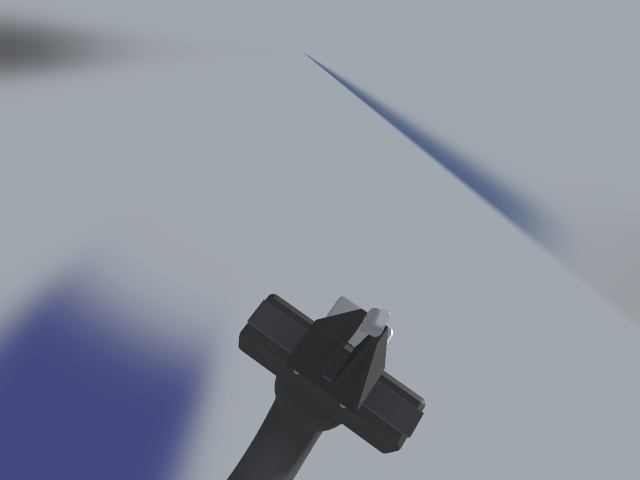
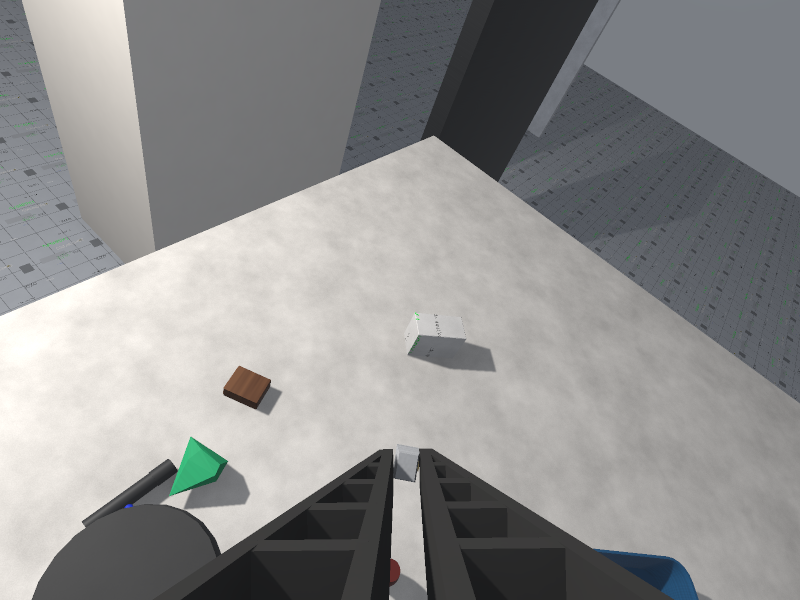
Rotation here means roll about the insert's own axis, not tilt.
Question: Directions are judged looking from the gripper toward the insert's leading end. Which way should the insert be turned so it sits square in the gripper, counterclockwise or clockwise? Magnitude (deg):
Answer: Counterclockwise, 11°
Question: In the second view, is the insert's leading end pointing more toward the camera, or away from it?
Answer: Away
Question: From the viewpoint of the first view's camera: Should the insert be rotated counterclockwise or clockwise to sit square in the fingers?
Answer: Clockwise
